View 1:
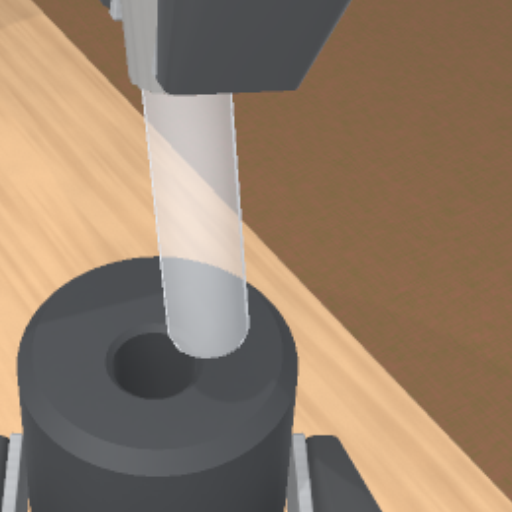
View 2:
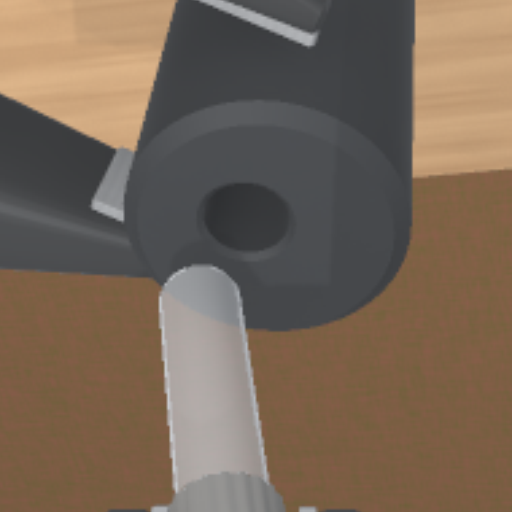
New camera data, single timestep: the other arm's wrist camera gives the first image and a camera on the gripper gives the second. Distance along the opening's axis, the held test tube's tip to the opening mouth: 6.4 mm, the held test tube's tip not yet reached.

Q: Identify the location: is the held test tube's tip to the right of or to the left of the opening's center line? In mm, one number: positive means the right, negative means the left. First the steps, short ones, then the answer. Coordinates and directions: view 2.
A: Tip at (198, 294), opening at (245, 222)
Gap along the axis ≈ 6.4 mm
Pushed straight in, it lands at (206, 252)
Its miss has a component of 33.3 px to the left
Scale that way ≈ 9.79 px/mm
Offset = 33.3 / 9.79 = 3.4 mm
Answer: -3.4
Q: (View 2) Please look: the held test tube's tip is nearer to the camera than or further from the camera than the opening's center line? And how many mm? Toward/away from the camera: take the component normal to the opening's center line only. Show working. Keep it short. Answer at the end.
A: View 2: tip at (198, 294), opening at (245, 222)
View 1: tip at (208, 334), opening at (154, 360)
Let g be the gap along the axis, d the offset away from view 2's camera, and s the offset to the right in view 2
s ≈ -3.4 mm
In view 2 it looks 7.7 mm out along the axis: 0.63 g + 0.78 d + 0.01 s = 7.7
In view 1 it looks 5.4 mm across the axis (right is positive): 0.98 d - 0.2 s = 5.4
Solving: g = 6.3 mm, d = 4.8 mm
Answer: further, 4.8 mm
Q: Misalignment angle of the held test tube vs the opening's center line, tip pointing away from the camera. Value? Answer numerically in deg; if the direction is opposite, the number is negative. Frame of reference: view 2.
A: +3
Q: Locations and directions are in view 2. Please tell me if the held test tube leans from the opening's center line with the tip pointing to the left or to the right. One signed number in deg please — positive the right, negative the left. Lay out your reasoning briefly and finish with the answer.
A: Tip at (198, 294)
20 mm back along its center line: (216, 440)
If it were straight, that would be at (170, 444)
The difference has a component of 44.3 px to the right
At about 11.31 px/mm, that's 44.3 / 11.31 = 3.9 mm
Its back end leans asin(3.9 / 20) = 11° that way, so its tip points to the left
Answer: -11
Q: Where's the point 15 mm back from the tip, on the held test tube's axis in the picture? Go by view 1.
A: (197, 203)
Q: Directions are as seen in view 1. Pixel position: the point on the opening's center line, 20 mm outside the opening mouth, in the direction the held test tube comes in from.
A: (154, 214)
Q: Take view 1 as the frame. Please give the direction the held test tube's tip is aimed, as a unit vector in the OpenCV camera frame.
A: [0.09, 0.92, 0.38]
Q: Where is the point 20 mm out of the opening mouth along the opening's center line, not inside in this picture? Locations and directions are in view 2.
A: (223, 360)
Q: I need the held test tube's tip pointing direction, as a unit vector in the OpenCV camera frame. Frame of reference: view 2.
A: [-0.10, -0.47, 0.88]
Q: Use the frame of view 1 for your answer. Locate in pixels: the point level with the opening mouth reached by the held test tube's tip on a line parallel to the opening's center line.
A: (207, 378)
